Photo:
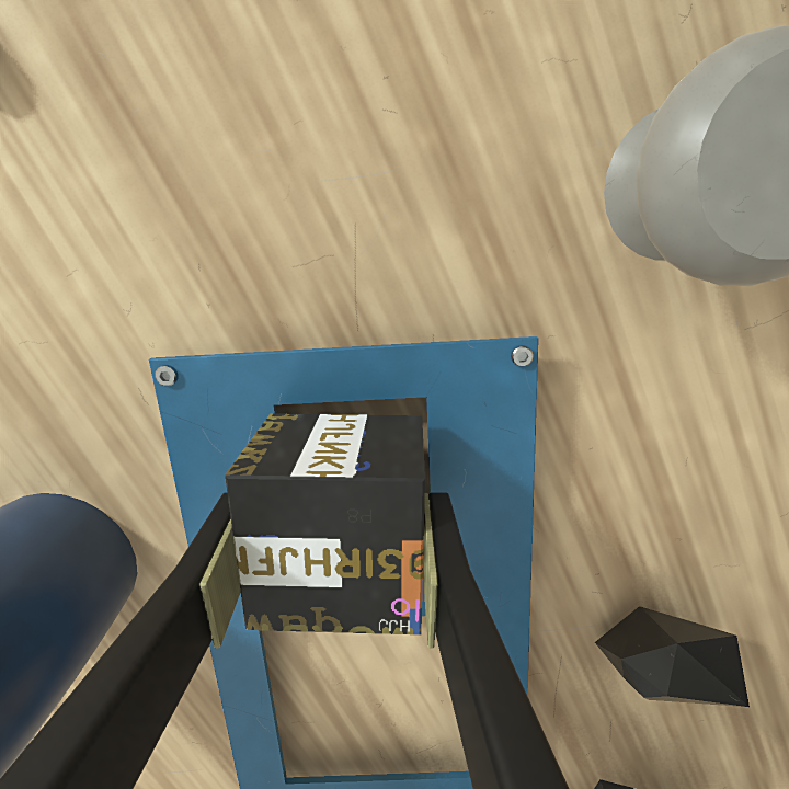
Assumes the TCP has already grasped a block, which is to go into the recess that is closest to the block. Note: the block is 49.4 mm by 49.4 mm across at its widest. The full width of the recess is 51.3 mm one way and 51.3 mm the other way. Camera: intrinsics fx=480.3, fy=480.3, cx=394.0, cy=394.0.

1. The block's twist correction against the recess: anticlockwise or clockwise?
The twist correction is anticlockwise.

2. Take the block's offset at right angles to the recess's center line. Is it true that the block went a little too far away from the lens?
Yes

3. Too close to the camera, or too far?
Too far.

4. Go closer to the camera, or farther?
Closer.

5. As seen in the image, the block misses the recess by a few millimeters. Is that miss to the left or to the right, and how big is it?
To the left, 1.9 mm

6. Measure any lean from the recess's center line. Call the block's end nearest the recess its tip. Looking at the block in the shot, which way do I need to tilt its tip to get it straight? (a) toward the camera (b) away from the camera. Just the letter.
b

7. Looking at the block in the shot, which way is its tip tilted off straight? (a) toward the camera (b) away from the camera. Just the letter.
a

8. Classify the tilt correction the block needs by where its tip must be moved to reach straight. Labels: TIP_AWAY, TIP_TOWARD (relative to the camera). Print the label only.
TIP_AWAY
